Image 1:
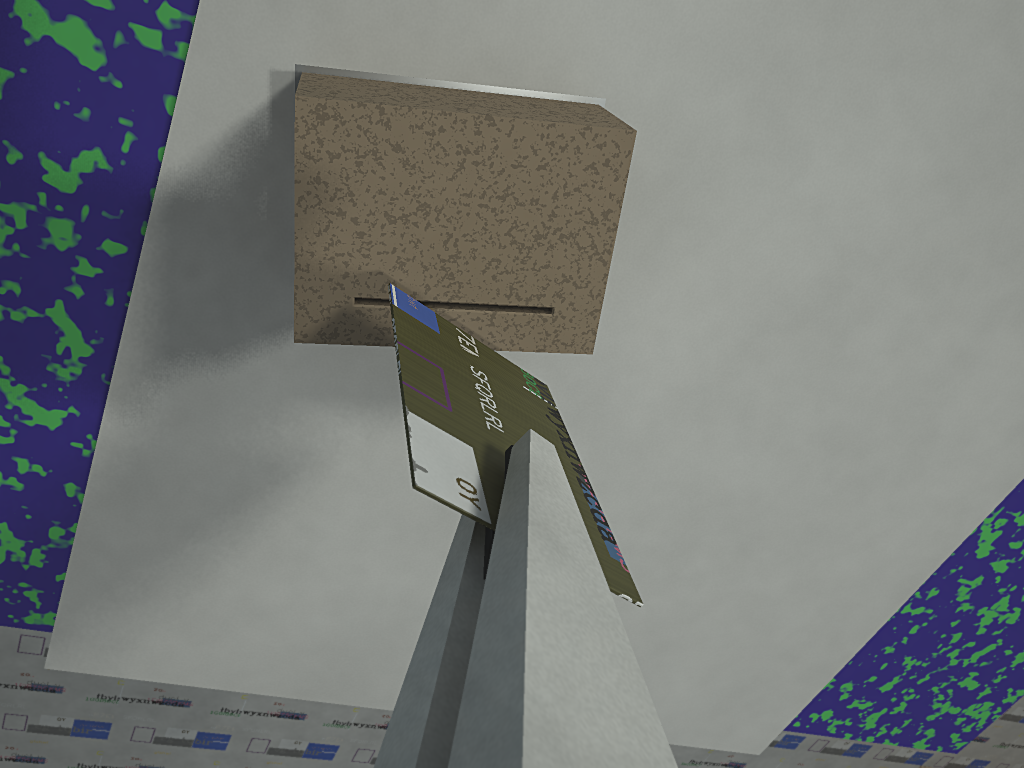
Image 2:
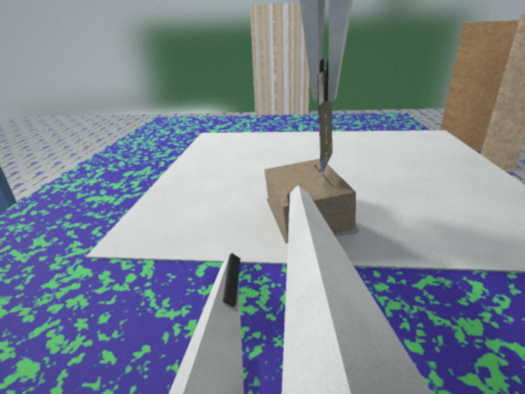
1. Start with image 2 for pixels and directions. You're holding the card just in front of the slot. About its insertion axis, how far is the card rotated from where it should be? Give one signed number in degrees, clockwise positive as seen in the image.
+32°
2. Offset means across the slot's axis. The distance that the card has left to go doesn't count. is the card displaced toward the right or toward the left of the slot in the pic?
toward the right
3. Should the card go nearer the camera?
Yes
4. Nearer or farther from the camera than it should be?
farther
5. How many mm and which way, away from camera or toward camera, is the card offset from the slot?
5 mm away from the camera.
